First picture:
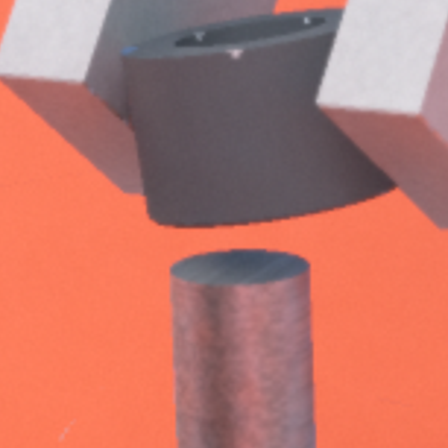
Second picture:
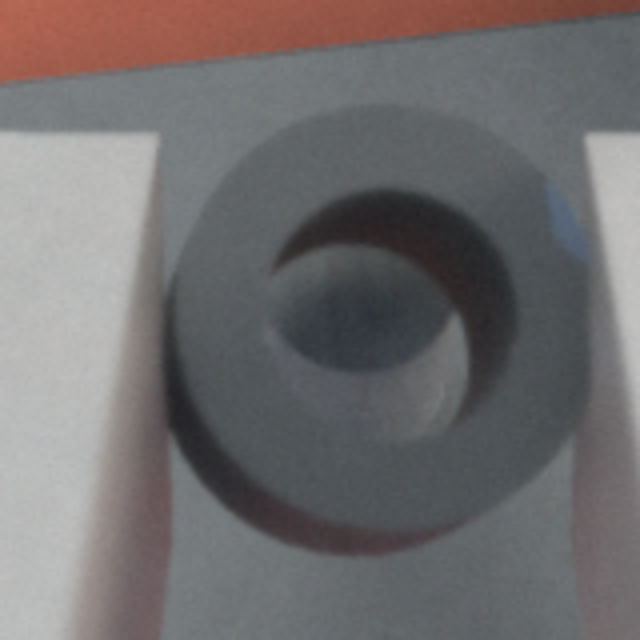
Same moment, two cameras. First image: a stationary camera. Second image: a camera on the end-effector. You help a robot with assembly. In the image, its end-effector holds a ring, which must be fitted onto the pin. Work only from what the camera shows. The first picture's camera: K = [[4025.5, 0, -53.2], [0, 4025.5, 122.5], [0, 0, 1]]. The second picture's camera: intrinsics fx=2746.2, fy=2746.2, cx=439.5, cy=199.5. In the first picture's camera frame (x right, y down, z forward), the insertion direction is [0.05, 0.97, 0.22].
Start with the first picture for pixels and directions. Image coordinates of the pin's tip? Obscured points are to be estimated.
(239, 267)
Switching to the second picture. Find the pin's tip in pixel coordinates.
(359, 273)
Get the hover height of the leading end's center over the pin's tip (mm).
3.4 mm
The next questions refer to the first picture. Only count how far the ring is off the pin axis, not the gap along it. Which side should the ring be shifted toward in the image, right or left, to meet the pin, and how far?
Left, 2.5 mm
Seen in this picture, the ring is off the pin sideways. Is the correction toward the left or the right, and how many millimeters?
Toward the left, 2.5 mm
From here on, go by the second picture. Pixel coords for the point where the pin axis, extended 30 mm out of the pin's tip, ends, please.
(356, 89)
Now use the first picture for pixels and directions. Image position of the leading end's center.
(276, 200)
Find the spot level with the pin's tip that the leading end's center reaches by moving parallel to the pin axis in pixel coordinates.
(278, 250)
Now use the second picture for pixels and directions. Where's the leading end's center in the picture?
(353, 359)
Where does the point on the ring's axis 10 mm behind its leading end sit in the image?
(388, 318)
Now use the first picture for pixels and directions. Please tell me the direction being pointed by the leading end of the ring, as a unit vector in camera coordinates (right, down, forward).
[0.16, 0.98, 0.13]
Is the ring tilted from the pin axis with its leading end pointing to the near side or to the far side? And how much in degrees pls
Near side, 5°
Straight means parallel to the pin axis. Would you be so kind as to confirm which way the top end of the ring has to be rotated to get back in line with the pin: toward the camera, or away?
Toward
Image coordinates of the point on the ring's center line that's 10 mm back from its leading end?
(252, 46)
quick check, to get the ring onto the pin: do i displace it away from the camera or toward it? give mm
toward the camera, 3.6 mm
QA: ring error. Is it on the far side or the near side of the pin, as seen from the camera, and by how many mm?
Far side, 3.6 mm
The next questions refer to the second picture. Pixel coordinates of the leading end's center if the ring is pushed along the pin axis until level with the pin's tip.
(353, 373)
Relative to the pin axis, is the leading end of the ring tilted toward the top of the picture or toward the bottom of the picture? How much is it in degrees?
Up, 1°
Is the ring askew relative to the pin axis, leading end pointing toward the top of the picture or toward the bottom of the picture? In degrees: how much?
Up, 1°
